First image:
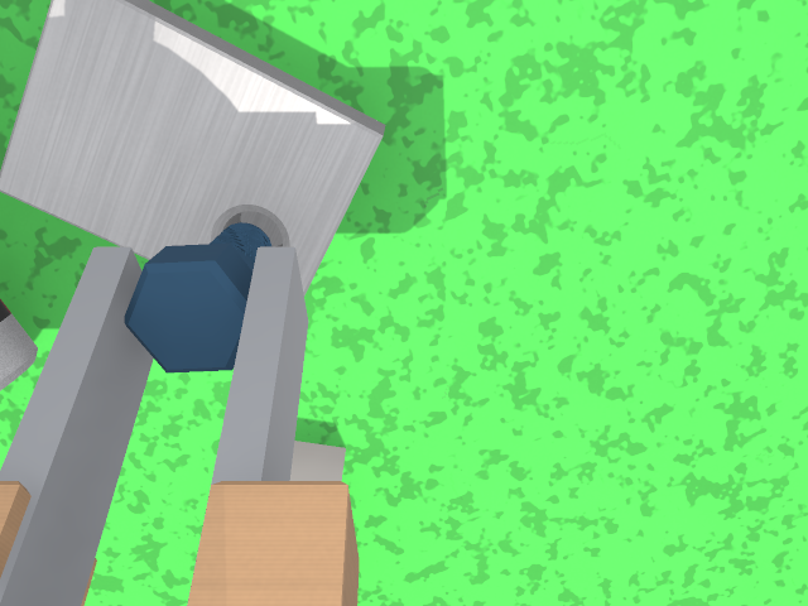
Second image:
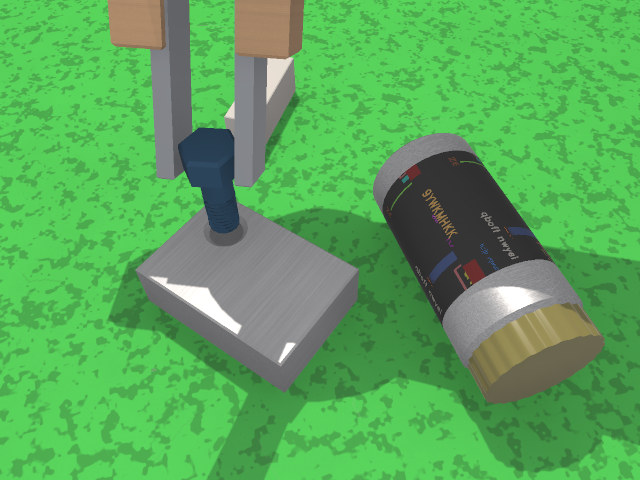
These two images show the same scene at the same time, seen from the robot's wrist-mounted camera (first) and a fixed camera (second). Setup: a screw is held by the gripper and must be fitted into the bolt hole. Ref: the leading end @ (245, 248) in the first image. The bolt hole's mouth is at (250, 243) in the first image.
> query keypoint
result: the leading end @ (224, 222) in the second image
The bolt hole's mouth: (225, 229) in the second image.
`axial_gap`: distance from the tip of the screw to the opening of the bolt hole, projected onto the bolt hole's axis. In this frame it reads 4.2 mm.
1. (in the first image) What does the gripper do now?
It's lined up and straight, so push it straight in.
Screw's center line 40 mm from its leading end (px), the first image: (188, 320)
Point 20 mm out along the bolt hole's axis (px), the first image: (228, 271)
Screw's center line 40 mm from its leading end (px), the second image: (208, 145)
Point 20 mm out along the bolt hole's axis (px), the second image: (217, 194)
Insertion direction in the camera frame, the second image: [0.02, 0.61, 0.79]
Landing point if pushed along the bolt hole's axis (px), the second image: (226, 229)
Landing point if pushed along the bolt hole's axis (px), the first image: (249, 243)
